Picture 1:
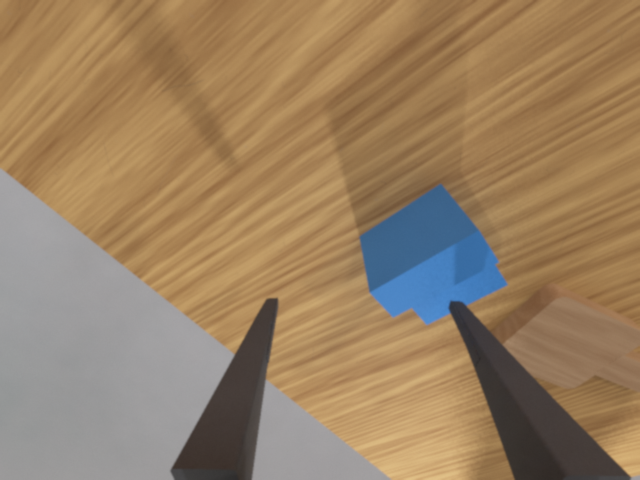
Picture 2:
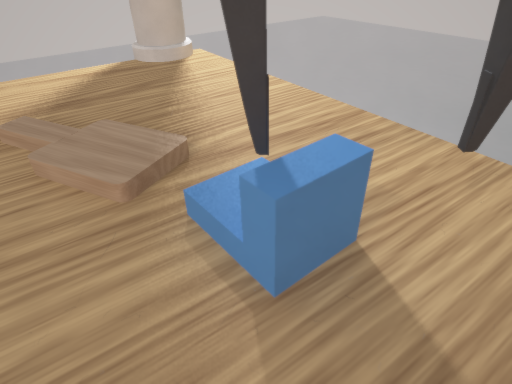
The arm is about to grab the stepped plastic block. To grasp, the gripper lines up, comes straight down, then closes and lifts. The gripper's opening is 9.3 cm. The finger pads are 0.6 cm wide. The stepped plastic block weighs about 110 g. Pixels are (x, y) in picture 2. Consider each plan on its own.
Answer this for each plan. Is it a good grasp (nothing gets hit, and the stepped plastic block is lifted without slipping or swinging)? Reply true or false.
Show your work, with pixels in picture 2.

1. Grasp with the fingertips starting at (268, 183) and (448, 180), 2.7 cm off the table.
Way in: clear.
The fingers overlap it by 2.7 cm from their tips.
They only catch its edge, so the first finger pushes it aside.
Answer: false

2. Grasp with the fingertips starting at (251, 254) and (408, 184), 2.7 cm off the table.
Way in: clear.
The fingers overlap it by 2.7 cm from their tips.
They meet a corner or a slope.
That's too steep for friction to hold.
Answer: false
